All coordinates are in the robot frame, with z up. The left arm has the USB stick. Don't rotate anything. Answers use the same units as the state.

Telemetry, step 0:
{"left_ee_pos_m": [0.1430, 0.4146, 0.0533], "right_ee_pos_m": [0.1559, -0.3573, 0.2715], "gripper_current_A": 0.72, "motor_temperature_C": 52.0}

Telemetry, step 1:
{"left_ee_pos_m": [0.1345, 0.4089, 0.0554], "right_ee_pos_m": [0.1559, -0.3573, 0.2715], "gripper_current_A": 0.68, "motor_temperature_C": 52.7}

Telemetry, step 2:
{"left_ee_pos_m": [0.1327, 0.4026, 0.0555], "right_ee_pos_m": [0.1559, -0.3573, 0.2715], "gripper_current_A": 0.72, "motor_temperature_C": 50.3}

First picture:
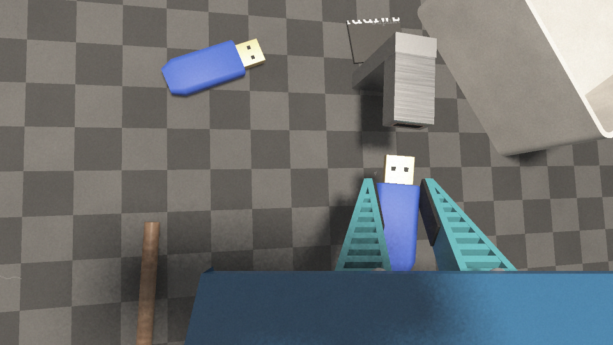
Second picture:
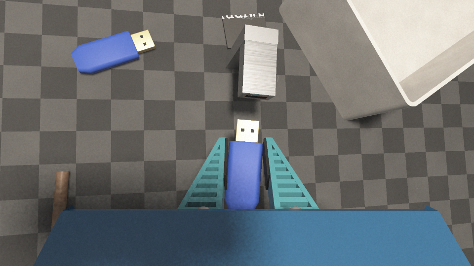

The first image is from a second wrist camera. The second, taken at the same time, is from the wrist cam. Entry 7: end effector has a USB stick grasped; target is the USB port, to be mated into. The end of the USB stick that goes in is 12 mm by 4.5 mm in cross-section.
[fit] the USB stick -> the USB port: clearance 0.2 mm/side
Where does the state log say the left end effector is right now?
[0.1327, 0.4026, 0.0555]

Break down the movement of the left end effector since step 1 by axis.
[-0.0018, -0.0063, 0.0001]
